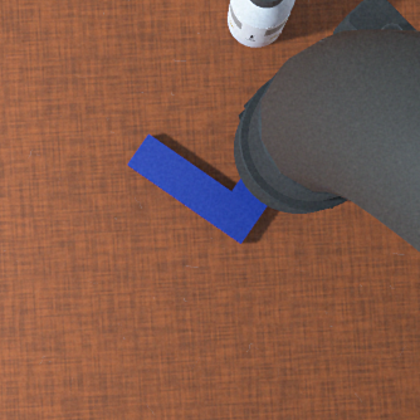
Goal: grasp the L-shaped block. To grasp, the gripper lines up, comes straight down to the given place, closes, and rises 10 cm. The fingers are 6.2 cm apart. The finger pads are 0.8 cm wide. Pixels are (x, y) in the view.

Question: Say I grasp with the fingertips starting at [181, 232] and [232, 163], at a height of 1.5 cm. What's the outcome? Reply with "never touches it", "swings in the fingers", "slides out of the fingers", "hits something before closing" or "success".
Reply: never touches it
